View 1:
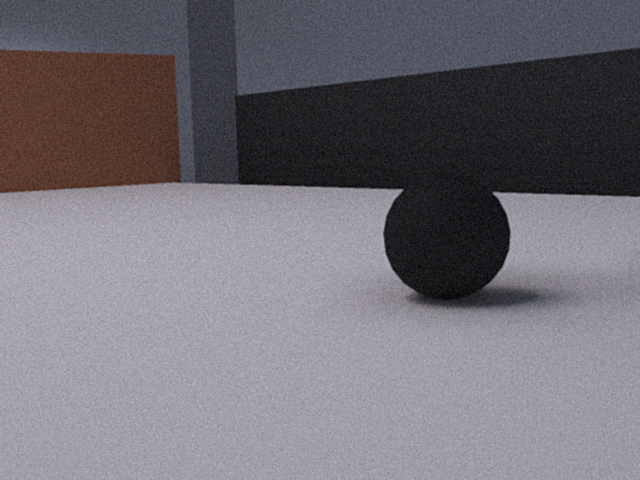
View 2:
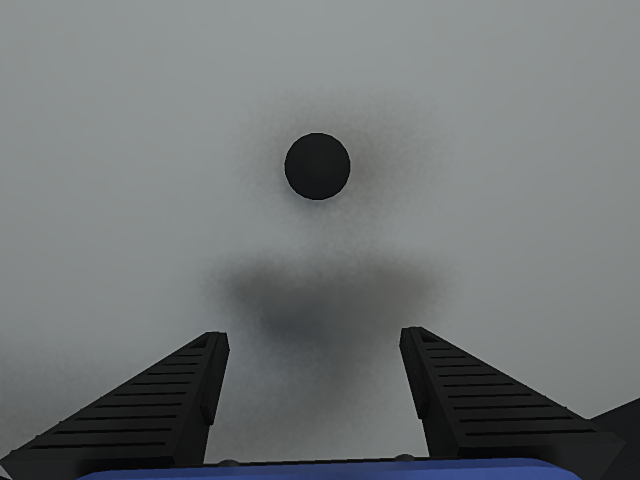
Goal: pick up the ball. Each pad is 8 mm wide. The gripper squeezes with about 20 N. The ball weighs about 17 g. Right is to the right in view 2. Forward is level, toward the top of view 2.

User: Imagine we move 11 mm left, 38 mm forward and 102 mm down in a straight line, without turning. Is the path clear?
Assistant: Yes
